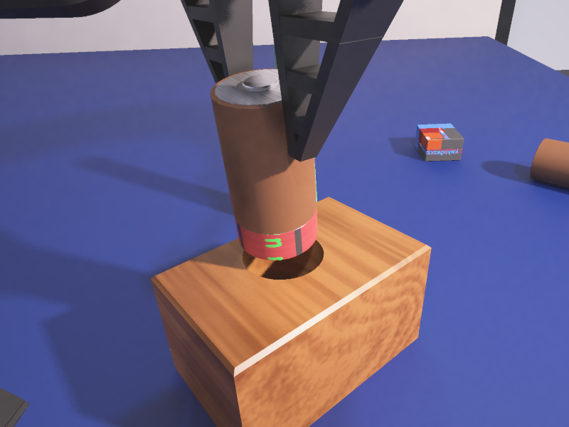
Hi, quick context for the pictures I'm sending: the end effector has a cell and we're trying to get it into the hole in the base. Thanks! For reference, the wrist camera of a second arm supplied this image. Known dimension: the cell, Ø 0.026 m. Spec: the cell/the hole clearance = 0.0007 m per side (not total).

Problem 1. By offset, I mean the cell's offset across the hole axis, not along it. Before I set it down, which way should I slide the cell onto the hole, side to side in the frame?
Right
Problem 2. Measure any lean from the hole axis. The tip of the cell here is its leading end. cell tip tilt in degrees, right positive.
2
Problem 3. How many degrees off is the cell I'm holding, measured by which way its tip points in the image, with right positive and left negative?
2°
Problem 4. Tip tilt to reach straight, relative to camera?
8° toward the camera.
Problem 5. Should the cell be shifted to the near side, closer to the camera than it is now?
Yes
